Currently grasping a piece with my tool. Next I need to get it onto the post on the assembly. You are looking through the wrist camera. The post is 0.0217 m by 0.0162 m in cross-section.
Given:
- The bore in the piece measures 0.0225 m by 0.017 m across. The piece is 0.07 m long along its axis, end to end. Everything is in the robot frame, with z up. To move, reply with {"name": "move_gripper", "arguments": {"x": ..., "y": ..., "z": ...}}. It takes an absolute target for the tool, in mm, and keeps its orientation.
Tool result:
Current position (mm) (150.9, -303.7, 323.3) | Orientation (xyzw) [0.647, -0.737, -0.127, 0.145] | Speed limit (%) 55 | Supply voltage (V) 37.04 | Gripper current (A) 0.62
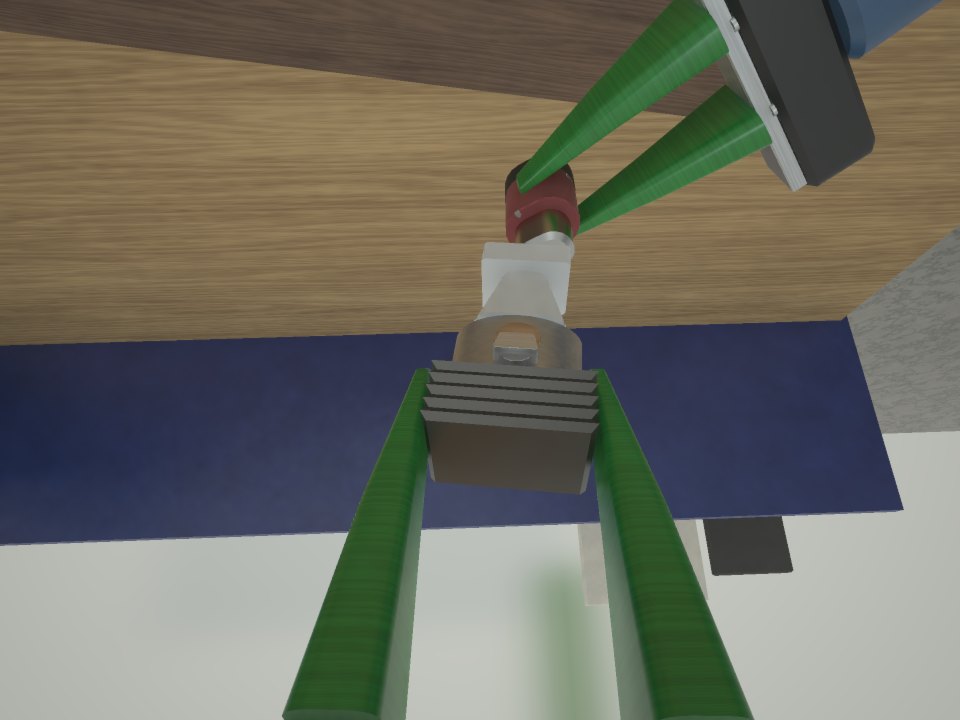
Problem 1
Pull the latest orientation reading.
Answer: [0.647, -0.737, -0.127, 0.145]
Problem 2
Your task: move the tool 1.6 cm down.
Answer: {"name": "move_gripper", "arguments": {"x": 150.9, "y": -303.7, "z": 307.3}}
